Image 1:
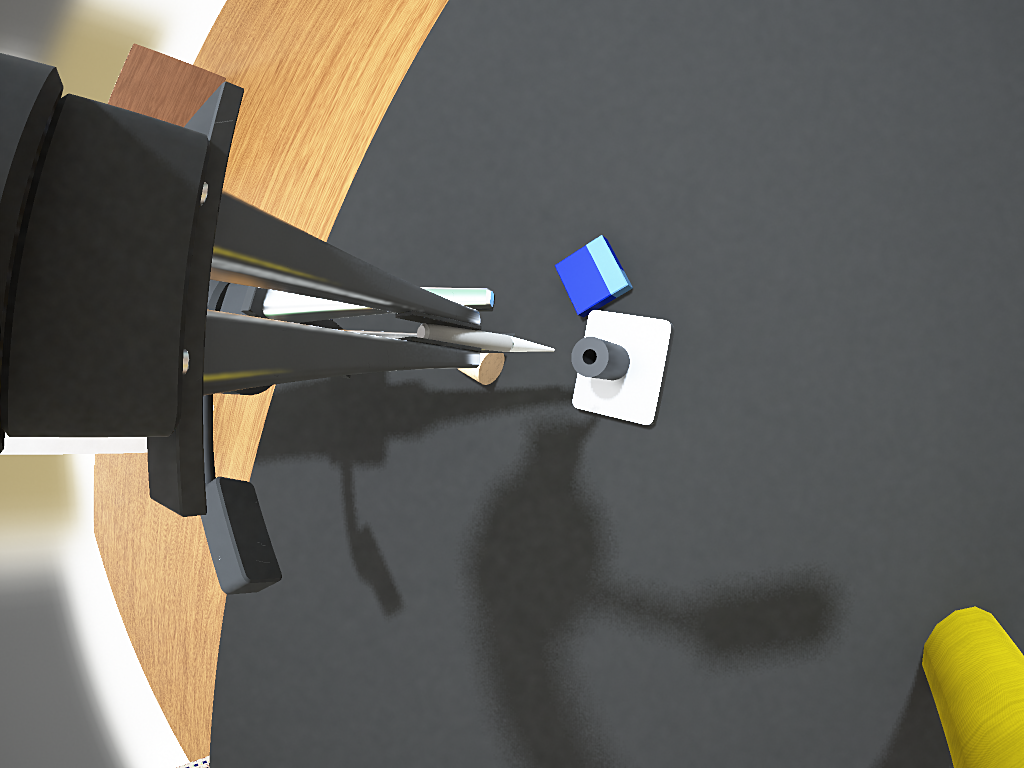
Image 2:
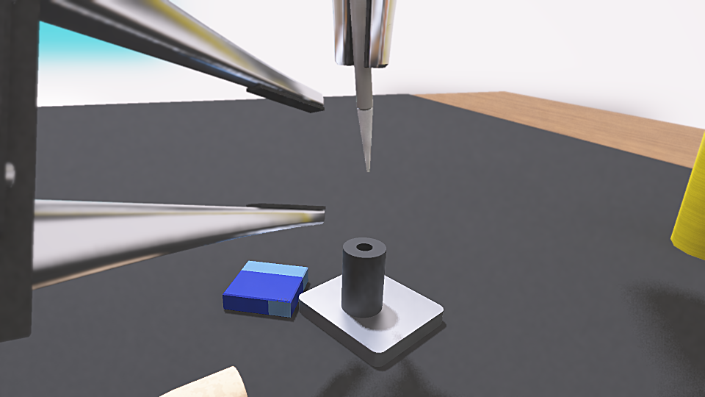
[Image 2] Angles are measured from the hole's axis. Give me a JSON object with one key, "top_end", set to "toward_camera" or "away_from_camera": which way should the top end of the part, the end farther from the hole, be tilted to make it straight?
{"top_end": "away_from_camera"}
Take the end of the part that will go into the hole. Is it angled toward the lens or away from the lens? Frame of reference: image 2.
Away from the lens
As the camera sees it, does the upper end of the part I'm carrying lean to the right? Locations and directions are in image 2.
No
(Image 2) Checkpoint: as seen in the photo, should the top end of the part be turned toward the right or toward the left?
right
